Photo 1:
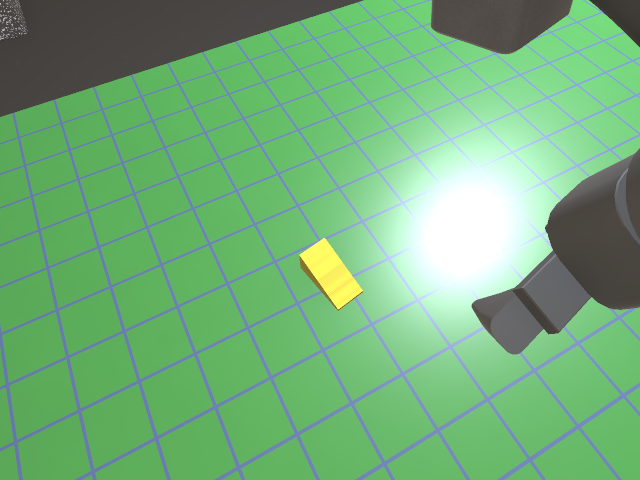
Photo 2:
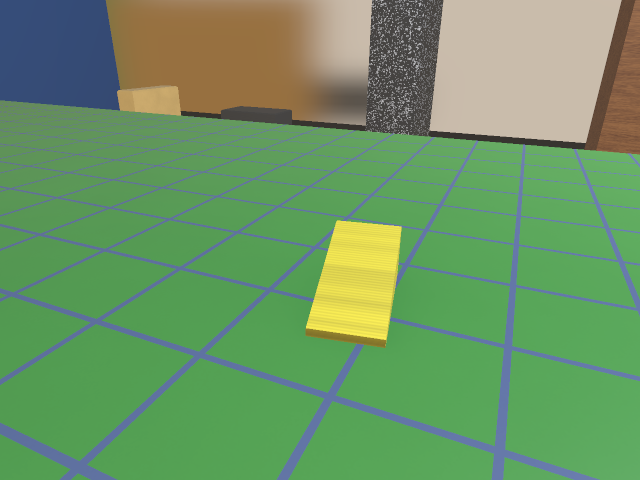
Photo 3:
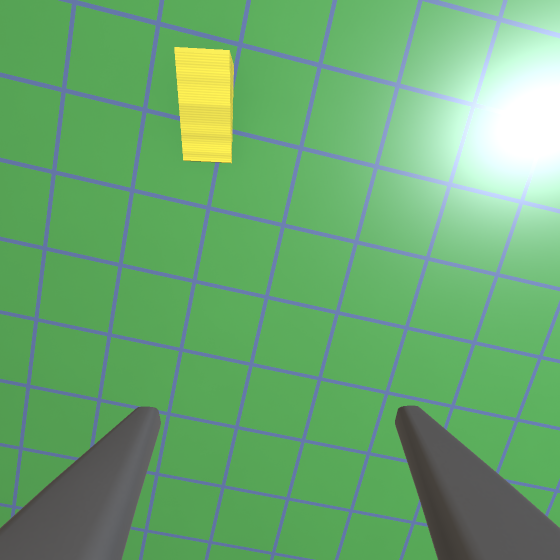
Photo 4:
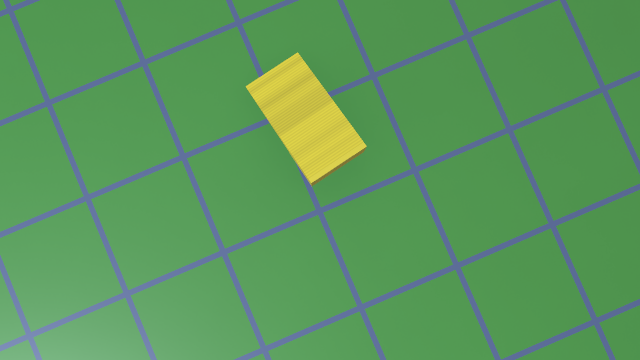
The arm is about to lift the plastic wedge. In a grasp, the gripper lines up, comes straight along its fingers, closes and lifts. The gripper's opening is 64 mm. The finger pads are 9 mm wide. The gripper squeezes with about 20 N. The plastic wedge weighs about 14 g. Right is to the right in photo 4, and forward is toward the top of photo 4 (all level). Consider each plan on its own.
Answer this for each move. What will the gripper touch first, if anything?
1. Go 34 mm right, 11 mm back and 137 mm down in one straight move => The table
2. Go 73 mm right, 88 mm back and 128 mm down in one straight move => The plastic wedge
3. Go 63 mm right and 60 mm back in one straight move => Nothing
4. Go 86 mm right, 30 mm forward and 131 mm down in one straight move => The table
